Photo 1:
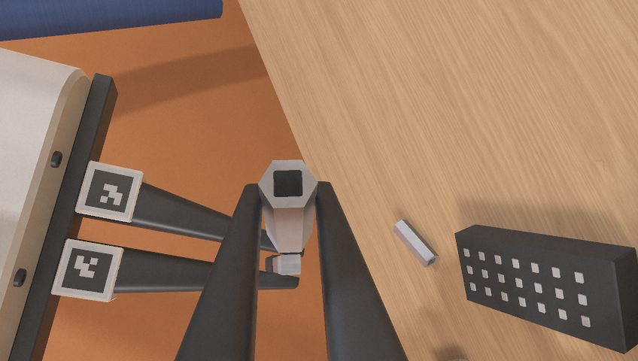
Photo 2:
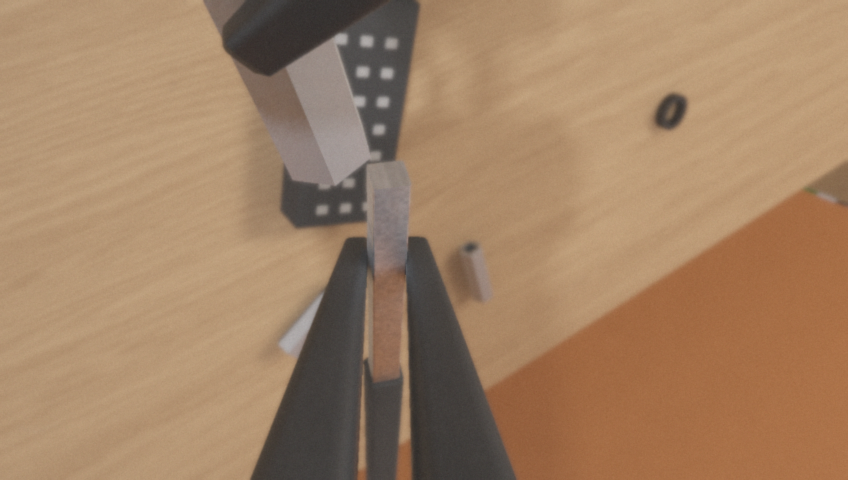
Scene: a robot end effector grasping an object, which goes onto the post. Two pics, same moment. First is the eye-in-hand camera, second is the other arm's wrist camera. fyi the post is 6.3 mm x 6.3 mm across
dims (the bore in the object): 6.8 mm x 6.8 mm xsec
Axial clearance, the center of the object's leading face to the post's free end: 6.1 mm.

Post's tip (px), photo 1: (290,264)
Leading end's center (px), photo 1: (289,233)
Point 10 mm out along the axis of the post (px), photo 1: (293,264)
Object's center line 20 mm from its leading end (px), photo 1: (288,211)
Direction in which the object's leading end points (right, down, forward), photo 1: [-0.05, 0.40, 0.91]
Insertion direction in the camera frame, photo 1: [-0.14, 0.18, 0.97]
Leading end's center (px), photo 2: (329,154)
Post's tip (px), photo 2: (388,174)
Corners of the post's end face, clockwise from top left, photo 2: (366,164), (403,160), (412,185), (373,189)
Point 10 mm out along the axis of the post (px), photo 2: (390,124)
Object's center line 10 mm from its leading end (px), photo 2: (309,104)
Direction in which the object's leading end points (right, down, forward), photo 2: [0.15, 0.57, 0.81]
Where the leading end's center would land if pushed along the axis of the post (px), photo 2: (331,184)
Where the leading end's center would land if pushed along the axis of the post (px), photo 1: (288,234)
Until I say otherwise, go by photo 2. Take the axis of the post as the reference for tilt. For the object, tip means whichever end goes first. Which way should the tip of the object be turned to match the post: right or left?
Left
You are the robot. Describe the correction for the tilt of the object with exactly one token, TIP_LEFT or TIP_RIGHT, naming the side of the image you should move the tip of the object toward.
TIP_LEFT
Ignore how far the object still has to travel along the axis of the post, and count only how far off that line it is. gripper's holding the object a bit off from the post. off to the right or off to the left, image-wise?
to the left
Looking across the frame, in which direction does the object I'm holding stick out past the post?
To the left.
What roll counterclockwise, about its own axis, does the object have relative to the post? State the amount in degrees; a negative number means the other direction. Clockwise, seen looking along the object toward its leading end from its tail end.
-1
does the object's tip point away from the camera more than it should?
yes
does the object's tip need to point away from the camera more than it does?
no
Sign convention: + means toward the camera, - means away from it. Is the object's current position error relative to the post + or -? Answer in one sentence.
The error is +.
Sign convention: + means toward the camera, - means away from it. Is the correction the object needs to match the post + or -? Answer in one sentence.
The correction is -.
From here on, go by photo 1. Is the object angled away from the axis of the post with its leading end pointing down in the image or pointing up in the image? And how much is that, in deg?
14° down
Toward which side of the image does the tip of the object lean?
Right
